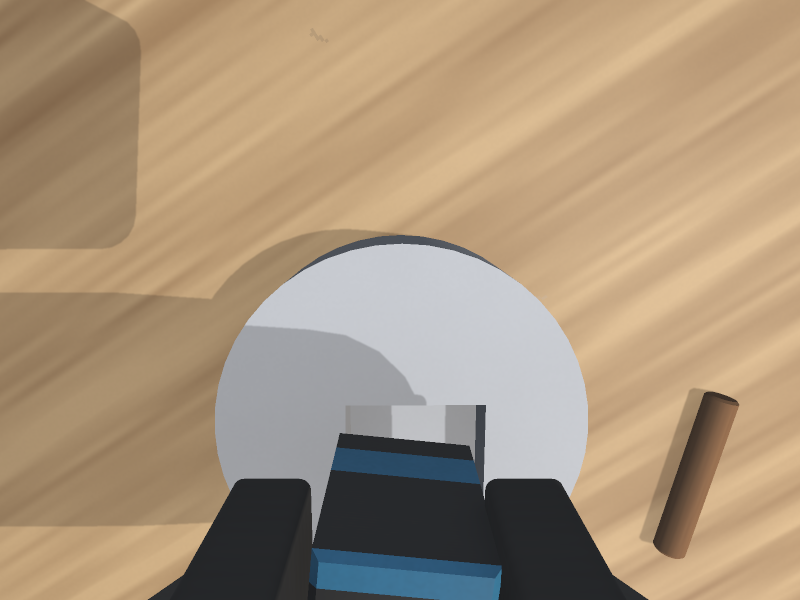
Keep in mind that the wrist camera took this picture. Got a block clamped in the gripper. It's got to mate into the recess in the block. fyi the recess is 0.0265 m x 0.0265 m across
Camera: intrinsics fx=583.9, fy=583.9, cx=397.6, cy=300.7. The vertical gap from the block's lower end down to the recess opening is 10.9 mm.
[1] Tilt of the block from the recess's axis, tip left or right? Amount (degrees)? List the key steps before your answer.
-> Tip at (398, 496)
20 mm back along its center line: (398, 569)
If it were straight, that would be at (399, 569)
The difference has a component of 1.1 px left
At about 7.16 px/mm, that's 1.1 / 7.16 = 0.2 mm
Its tail end leans asin(0.2 / 20) = 1° that way, so its tip points right
=> right, 1°
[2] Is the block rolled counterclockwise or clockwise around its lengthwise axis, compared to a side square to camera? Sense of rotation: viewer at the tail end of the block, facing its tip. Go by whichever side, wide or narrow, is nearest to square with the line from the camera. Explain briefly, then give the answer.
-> Across its tip, its midline runs from (340, 490) to (455, 501)
Square to the camera, that would run from (340, 496) to (455, 496)
So it's rolled about 6° clockwise
=> clockwise
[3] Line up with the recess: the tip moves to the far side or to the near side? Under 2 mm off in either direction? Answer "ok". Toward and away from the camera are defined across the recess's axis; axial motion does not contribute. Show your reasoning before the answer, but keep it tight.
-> Tip at (398, 496), recess at (415, 470)
Gap along the axis ≈ 10.9 mm
Pushed straight in, it lands at (397, 467)
Its miss has a component of 4.6 px to the near side
Scale that way ≈ 4.85 px/mm
Offset = 4.6 / 4.85 = 0.9 mm
=> ok
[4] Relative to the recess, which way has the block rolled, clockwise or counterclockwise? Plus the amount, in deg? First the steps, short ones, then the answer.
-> Across its tip, its midline runs from (340, 490) to (455, 501)
Matched to the recess, that would run from (340, 496) to (455, 496)
So it's rolled about 6° clockwise
=> clockwise, 6°
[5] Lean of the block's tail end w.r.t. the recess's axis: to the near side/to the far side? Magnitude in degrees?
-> 0°
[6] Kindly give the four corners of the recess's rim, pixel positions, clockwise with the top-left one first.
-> (345, 405), (485, 405), (482, 533), (347, 533)
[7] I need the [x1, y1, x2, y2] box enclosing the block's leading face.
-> [335, 436, 462, 553]
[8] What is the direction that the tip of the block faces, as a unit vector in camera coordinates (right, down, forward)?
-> [0.00, -0.18, 0.98]
